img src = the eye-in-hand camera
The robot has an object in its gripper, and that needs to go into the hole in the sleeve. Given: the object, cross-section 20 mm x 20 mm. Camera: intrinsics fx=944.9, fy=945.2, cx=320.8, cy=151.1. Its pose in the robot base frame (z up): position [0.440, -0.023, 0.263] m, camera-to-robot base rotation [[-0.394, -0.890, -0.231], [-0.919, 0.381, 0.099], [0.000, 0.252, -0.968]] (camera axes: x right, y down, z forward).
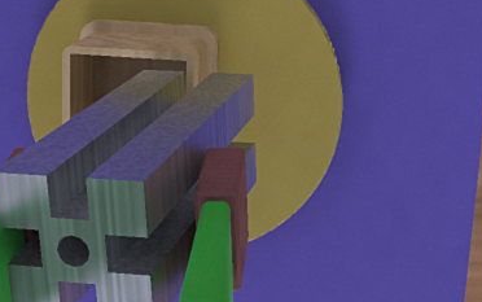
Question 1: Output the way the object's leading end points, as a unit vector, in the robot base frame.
[0.00, -0.19, -0.98]

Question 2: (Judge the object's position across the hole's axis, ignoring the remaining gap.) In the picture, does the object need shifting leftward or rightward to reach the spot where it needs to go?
It needs shifting leftward.

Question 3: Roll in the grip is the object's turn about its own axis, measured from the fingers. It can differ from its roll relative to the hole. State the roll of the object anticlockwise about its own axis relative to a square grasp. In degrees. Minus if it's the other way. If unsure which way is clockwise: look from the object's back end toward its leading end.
0

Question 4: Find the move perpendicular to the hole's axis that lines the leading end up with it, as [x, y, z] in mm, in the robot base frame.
[6.6, 12.5, 0.0]

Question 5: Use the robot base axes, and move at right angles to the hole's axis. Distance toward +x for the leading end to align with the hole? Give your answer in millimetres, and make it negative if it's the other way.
6.6

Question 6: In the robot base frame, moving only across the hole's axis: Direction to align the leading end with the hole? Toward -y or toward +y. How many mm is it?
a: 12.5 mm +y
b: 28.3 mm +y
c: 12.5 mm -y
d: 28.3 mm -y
a

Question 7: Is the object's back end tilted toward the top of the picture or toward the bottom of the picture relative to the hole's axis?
down

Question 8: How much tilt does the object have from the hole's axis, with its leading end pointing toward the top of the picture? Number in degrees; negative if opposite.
4

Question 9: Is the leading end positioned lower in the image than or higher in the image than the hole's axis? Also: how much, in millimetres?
lower, 1.1 mm

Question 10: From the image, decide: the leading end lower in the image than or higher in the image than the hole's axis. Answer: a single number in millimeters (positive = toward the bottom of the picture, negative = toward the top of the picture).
1.1

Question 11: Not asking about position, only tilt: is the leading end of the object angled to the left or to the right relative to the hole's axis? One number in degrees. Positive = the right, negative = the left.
10

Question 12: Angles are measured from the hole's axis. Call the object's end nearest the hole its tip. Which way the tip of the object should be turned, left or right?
It should be turned to the left.

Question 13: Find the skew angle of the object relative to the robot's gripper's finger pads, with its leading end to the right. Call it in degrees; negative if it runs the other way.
10

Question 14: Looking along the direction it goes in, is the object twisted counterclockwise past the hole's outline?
Yes.

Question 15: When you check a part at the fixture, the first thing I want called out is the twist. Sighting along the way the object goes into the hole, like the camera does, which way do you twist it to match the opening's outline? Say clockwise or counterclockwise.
clockwise
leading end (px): [200, 126]
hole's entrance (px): [127, 114]
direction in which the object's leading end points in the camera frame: [0.18, -0.32, 0.93]
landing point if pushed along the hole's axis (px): [204, 119]
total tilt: 11°
